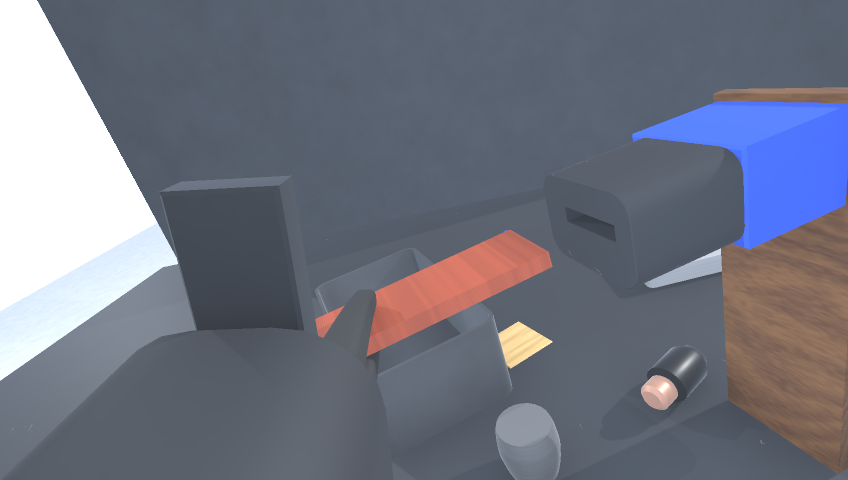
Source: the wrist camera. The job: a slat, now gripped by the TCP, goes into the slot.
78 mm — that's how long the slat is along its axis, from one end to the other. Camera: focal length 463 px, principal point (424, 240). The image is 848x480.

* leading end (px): (530, 246)
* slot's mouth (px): (588, 223)
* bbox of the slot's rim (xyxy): [564, 206, 616, 242]
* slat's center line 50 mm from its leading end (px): (391, 311)
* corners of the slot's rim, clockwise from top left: (564, 206), (613, 225), (616, 242), (567, 221)
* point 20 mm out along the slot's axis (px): (535, 245)
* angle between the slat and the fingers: 72°
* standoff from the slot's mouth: 19 mm
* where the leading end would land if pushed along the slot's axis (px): (580, 225)
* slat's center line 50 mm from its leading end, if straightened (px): (389, 305)

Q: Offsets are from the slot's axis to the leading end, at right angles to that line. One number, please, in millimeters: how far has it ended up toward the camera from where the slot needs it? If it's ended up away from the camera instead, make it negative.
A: -6 mm

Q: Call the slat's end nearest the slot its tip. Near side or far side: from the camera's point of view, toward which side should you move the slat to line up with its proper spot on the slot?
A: Near side

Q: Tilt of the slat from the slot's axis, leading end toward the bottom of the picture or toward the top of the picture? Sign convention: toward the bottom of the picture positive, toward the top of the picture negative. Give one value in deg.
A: -3

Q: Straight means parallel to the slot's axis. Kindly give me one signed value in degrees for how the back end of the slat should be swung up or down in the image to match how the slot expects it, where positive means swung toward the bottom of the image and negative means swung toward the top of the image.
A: -3°
